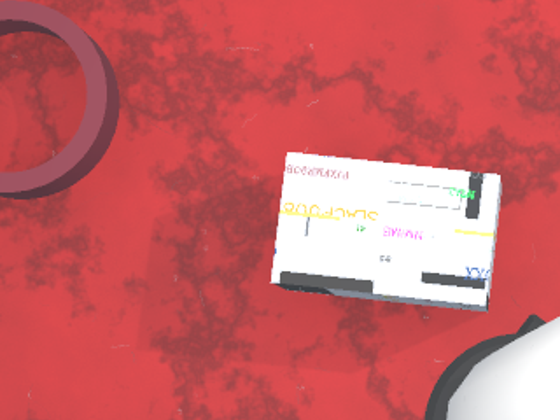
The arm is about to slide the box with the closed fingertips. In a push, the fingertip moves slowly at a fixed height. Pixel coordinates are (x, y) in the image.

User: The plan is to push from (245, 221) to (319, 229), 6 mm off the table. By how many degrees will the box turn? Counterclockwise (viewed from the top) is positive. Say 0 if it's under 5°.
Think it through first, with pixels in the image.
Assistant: In the image, it goes mostly right.
The center of mass is at (390, 234).
The push's line passes through the center of mass.
Pushing right, through the center of mass, slides it with almost no turn.
Answer: 0
